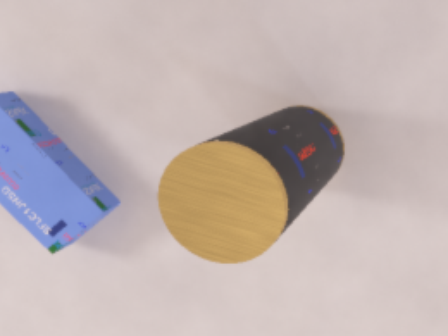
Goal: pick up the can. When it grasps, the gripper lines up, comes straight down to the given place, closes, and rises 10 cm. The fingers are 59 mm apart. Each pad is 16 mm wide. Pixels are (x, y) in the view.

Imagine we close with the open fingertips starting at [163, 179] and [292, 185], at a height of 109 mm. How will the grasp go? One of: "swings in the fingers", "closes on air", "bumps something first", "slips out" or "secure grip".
bumps something first
